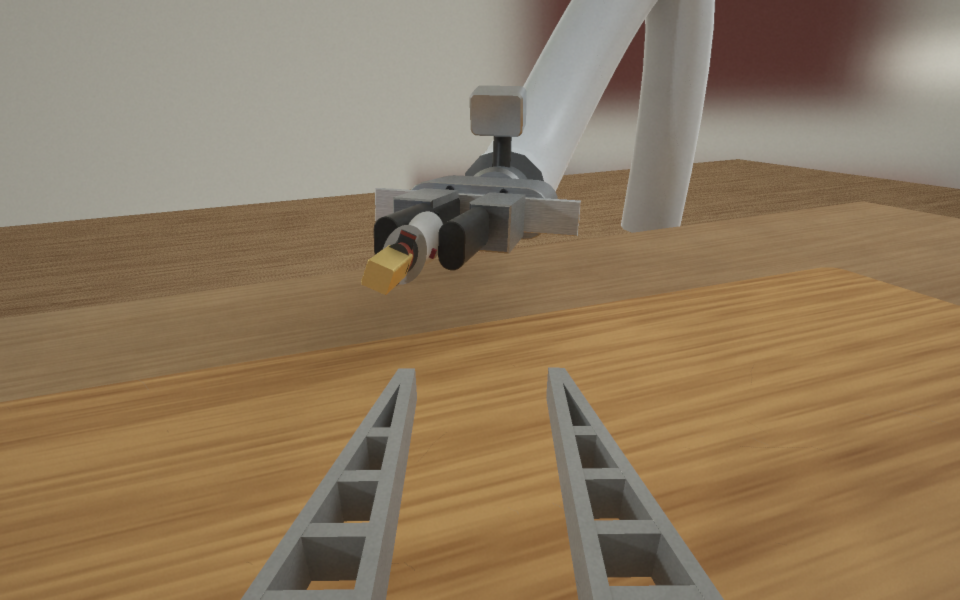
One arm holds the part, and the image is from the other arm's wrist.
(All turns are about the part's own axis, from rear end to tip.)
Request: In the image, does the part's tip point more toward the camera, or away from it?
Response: toward
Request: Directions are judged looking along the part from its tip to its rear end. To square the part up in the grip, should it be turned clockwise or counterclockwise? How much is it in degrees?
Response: counterclockwise, 20 degrees
